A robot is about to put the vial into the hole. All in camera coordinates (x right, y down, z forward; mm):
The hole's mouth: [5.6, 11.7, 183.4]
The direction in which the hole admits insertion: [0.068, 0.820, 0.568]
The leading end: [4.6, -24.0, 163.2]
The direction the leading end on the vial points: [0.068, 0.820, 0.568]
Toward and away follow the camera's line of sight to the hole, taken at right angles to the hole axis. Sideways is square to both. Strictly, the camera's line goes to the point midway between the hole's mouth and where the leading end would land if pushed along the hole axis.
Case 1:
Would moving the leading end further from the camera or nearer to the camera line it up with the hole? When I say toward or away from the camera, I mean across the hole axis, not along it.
Nearer
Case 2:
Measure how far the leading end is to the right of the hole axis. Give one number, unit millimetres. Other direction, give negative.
2
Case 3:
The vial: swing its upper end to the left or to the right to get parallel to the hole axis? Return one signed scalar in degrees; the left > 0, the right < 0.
0
